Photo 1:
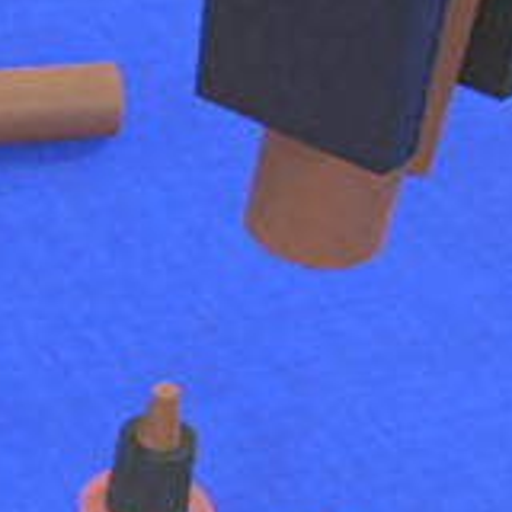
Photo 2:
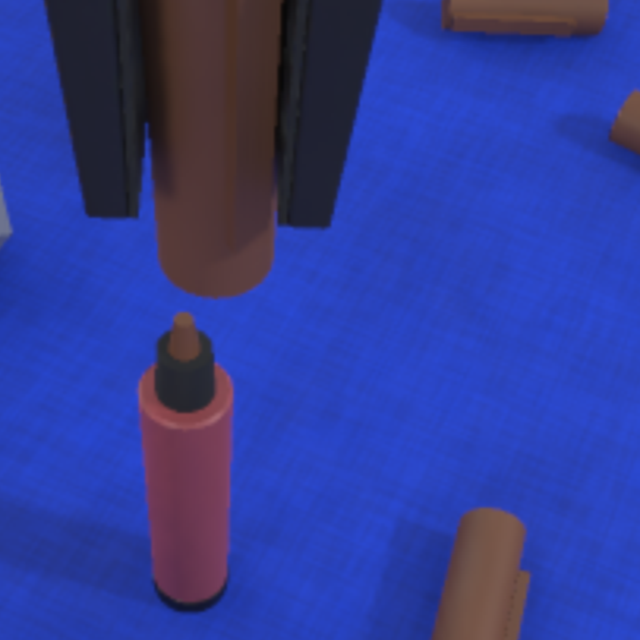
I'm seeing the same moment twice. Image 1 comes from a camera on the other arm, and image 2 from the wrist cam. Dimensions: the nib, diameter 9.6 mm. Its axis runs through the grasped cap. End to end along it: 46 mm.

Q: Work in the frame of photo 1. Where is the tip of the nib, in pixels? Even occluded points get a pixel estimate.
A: (165, 390)
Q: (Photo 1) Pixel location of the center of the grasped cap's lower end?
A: (312, 229)
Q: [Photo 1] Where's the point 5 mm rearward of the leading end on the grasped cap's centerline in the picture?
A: (323, 187)
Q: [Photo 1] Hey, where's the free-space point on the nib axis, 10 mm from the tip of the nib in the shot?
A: (179, 312)
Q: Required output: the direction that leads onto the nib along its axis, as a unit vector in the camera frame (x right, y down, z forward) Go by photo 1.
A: [-0.03, 0.72, 0.69]
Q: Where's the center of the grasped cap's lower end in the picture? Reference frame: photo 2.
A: (216, 255)
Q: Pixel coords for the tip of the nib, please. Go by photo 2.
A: (183, 319)
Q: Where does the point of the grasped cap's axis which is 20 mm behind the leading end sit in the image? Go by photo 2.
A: (214, 119)
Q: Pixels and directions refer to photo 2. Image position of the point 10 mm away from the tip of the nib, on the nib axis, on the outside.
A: (182, 268)
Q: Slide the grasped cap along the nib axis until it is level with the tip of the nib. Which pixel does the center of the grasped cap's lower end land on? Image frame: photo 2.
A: (214, 377)
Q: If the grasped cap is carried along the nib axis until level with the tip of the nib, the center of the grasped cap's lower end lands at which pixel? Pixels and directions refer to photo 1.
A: (272, 415)
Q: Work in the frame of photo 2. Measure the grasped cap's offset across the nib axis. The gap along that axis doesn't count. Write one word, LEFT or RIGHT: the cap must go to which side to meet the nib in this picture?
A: LEFT
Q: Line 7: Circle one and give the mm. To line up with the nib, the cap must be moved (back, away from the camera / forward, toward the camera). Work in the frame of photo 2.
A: Back, away from the camera, 11 mm
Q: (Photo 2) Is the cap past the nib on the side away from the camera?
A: No
